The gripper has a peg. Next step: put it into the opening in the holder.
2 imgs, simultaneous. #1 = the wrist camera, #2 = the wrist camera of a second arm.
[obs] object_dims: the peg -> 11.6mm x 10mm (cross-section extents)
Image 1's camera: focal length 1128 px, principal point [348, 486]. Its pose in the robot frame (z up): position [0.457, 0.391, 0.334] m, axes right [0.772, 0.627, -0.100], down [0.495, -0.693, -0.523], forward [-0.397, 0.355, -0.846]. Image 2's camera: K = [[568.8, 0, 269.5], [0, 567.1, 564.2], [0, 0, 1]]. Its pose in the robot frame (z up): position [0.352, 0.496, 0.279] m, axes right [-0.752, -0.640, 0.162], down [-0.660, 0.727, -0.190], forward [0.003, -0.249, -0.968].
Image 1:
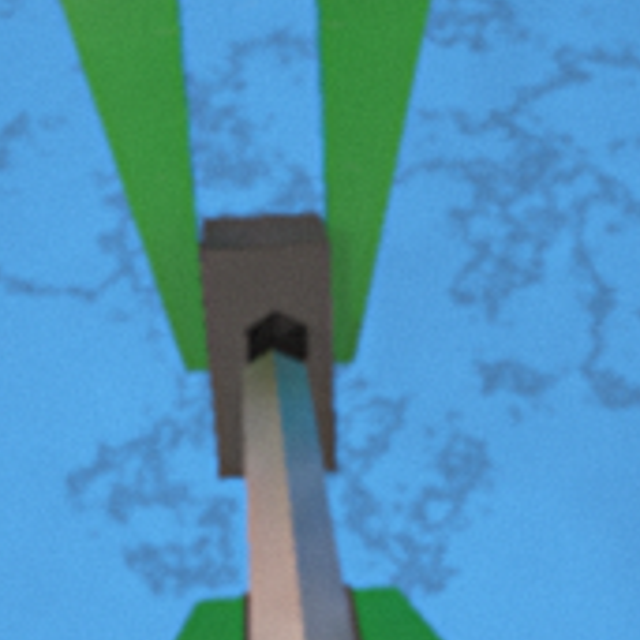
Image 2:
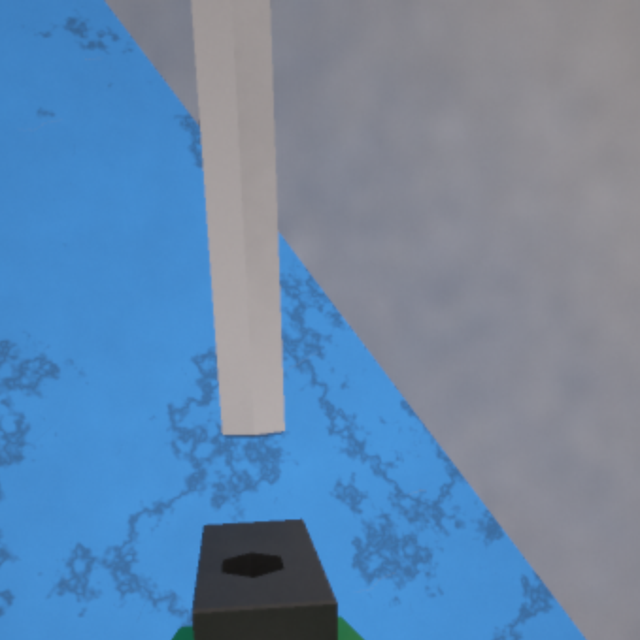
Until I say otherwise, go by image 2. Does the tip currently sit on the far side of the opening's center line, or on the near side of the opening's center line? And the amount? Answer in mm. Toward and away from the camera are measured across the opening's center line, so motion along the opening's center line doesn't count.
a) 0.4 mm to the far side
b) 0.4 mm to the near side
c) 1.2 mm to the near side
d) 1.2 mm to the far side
c
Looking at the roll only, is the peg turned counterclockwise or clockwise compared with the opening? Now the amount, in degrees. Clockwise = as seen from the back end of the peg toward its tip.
0°
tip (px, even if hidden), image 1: [274, 383]
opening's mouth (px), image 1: [277, 343]
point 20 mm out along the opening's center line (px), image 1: [282, 382]
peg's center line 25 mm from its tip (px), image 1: [281, 449]
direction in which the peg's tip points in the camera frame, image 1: [-0.10, -0.45, 0.89]
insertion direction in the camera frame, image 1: [-0.10, -0.43, 0.90]
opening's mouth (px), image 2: [252, 564]
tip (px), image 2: [253, 433]
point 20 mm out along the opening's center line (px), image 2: [246, 455]
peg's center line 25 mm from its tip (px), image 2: [244, 264]
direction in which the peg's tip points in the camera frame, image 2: [0.04, 0.94, 0.35]
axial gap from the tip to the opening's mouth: 23.7 mm
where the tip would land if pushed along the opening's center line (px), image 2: [260, 566]
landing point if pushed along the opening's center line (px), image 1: [269, 337]
